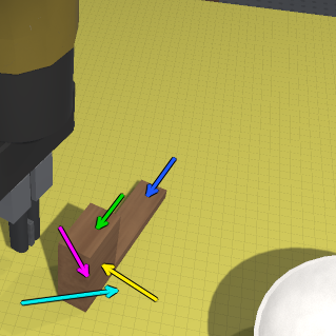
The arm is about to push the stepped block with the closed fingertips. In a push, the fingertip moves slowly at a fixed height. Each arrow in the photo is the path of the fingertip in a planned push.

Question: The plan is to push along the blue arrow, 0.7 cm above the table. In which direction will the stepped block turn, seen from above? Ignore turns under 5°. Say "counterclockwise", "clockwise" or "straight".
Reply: straight
